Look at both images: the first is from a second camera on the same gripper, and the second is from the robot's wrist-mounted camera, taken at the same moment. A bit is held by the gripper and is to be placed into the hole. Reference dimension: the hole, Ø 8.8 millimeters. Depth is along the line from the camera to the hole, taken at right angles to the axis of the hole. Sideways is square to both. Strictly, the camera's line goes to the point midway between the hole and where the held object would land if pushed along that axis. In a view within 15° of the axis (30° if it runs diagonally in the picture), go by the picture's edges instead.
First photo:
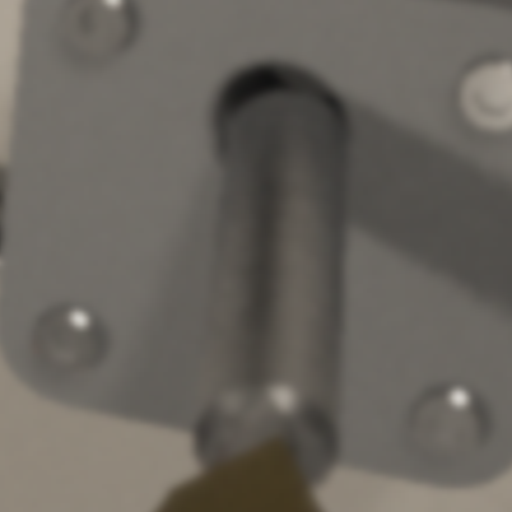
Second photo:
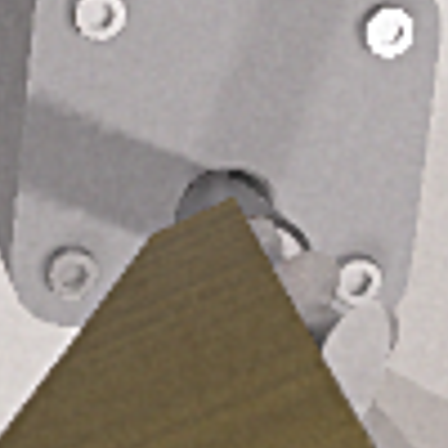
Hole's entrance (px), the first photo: (277, 129)
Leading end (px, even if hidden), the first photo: (288, 136)
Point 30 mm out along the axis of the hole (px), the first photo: (172, 341)
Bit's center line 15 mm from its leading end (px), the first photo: (278, 275)
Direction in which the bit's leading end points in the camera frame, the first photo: [0.09, -0.41, 0.91]
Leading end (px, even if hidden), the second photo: (220, 220)
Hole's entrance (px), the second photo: (228, 217)
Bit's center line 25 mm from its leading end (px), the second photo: (253, 258)
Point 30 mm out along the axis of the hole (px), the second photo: (326, 331)
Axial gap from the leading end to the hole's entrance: 1 mm
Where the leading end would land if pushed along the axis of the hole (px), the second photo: (218, 217)
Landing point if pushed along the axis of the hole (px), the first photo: (290, 131)
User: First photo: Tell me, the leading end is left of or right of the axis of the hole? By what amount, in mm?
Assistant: 1 mm right
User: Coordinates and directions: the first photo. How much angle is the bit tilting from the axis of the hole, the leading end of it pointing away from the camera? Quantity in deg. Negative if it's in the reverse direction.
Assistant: -7
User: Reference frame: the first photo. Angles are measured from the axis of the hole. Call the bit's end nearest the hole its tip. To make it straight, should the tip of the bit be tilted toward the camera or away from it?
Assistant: The tip should be tilted 7° away from the camera.
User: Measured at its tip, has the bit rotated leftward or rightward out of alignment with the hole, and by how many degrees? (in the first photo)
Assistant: Leftward, 12°
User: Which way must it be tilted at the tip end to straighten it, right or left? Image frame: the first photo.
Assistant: right
